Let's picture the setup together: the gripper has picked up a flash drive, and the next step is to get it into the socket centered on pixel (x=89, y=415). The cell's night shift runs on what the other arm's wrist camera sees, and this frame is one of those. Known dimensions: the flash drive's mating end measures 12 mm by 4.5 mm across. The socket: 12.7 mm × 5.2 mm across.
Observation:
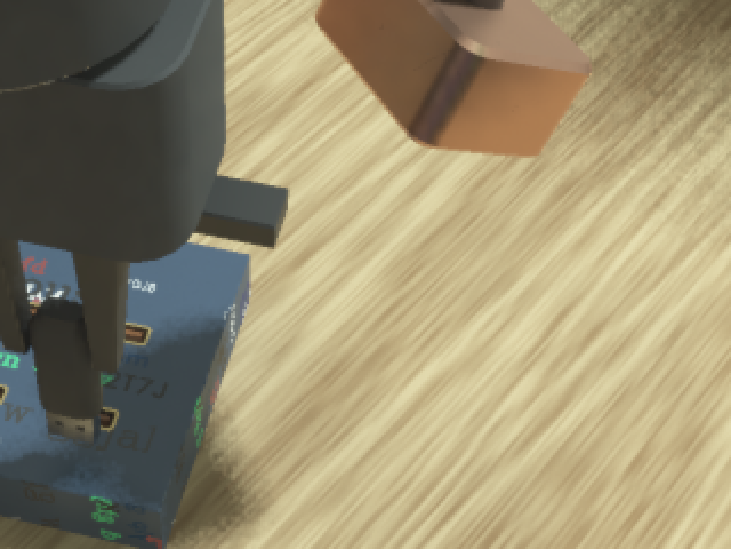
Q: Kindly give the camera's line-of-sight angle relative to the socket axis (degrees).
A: 36.3
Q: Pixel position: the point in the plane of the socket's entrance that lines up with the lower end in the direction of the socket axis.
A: (78, 452)
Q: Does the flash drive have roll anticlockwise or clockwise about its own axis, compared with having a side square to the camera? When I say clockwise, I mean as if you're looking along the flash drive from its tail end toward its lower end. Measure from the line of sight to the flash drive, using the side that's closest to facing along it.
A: Clockwise
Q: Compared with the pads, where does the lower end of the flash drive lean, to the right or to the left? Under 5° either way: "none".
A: none
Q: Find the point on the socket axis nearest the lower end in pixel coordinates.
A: (86, 394)
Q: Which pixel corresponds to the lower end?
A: (74, 432)
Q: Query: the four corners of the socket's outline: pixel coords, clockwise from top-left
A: (68, 401), (116, 412), (110, 428), (61, 418)
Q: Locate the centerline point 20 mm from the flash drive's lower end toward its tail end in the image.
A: (69, 382)
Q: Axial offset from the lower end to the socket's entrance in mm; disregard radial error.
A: 8.7 mm
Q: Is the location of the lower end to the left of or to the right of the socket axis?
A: Left
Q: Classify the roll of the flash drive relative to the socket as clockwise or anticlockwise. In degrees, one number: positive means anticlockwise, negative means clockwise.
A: 0.0
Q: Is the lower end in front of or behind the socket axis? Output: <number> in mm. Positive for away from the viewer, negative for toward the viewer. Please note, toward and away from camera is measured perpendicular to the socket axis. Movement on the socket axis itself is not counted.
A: -10.6
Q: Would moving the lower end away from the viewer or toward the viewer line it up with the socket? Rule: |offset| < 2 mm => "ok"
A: Away
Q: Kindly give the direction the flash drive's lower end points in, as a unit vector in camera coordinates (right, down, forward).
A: [-0.06, 0.55, 0.83]
